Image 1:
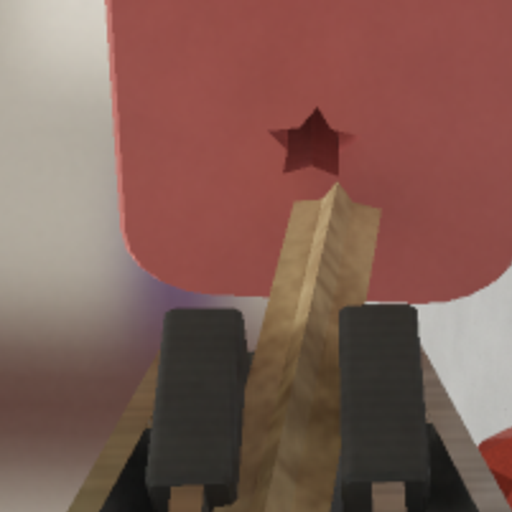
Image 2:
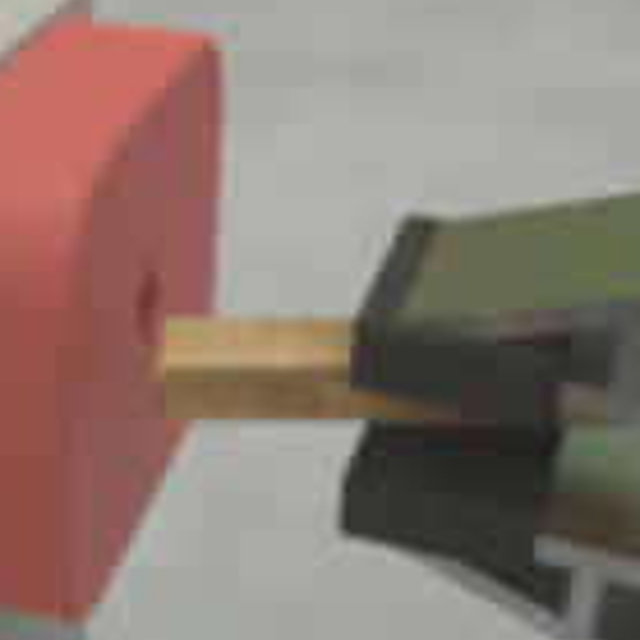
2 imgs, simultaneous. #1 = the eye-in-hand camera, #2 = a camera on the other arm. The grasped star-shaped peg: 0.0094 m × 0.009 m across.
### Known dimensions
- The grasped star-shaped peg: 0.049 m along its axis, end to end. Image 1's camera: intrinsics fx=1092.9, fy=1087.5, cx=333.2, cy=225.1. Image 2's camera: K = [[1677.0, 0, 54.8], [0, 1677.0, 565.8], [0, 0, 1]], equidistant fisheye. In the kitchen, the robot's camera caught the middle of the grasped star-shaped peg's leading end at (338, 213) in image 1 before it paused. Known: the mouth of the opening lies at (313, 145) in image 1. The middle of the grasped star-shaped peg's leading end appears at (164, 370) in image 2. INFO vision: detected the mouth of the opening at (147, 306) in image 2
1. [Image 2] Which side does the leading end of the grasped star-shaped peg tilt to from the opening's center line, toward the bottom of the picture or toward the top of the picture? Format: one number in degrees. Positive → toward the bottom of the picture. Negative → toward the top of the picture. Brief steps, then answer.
Leading end at (164, 370)
10 mm back along its center line: (268, 370)
If it were straight, that would be at (268, 386)
The difference has a component of 16.2 px toward the top of the picture
At about 10.84 px/mm, that's 16.2 / 10.84 = 1.5 mm
Its back end leans asin(1.5 / 10) = 9° that way, so its leading end points toward the bottom of the picture
Answer: +9

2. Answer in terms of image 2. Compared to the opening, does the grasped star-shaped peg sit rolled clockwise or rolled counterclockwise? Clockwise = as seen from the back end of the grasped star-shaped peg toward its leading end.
counterclockwise

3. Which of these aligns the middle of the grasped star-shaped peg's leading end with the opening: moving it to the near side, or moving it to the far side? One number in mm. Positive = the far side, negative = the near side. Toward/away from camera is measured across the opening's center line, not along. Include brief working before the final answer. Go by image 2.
Image 2: leading end at (164, 370), opening at (147, 306)
Image 1: leading end at (338, 213), opening at (313, 145)
Let g be the gap along the axis, d the offset away from image 2's camera, and s the offset downward in image 2
s ≈ 5.8 mm
In image 2 it looks 2.3 mm out along the axis: 0.97 g + 0.22 d = 2.3
In image 1 it looks 7.3 mm out along the axis: 0.64 g - 0.65 d + 0.41 s = 7.3
Solving: g = 3.3 mm, d = -4.3 mm
Answer: +4.3

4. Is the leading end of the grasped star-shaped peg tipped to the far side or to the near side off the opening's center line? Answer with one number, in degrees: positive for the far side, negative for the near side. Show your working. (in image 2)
If it were straight, the grasped star-shaped peg would be seen about 78° from end-on
It's seen about 74° from end-on
Its back end leans 78 - 74 = 4° to the near side, so its leading end points to the far side
Answer: +4

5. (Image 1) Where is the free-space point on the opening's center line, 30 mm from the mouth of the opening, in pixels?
(315, 367)

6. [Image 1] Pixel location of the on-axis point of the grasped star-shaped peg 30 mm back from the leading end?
(290, 437)

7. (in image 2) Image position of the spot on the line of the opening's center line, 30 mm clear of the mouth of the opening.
(457, 353)

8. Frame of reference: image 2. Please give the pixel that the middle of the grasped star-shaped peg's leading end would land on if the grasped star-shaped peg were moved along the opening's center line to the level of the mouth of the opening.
(129, 365)

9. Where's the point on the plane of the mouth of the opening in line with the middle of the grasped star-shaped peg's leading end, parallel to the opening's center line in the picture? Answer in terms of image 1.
(337, 191)
